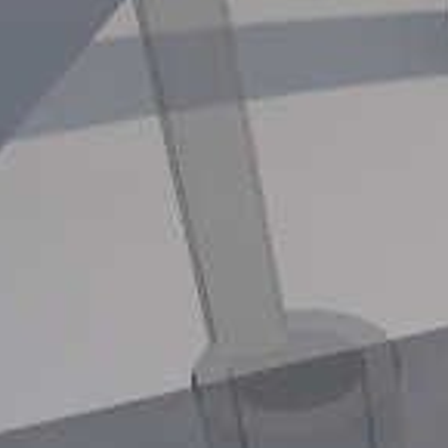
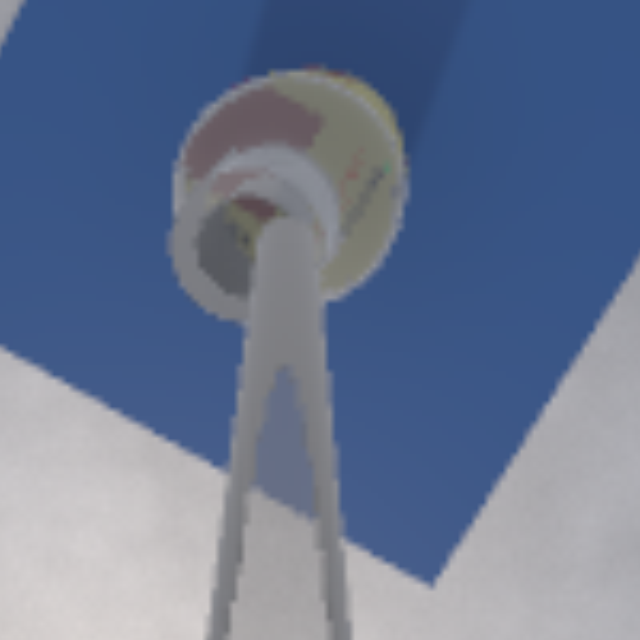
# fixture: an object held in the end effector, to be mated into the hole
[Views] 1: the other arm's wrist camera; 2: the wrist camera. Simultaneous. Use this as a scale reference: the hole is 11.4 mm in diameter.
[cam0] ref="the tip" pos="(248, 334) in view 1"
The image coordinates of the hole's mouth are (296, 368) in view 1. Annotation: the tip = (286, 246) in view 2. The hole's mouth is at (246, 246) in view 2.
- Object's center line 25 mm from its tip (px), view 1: (190, 49)
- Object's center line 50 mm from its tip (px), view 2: (284, 356)
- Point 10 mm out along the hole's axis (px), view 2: (237, 258)
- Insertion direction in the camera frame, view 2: [0.10, -0.23, 0.97]
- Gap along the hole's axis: 2.0 mm
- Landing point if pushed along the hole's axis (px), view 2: (288, 244)
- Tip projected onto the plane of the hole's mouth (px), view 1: (252, 352)

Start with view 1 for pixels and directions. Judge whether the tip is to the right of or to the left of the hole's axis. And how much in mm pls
Left, 3.4 mm

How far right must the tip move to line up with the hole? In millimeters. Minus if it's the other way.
+3.4

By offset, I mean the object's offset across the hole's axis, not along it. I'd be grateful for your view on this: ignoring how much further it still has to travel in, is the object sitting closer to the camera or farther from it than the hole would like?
farther

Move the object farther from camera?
No

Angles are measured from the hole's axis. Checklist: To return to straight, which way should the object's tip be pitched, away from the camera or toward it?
The tip should be pitched 5° away from the camera.

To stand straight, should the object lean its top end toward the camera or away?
toward

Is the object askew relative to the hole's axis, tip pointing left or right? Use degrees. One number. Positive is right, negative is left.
+1
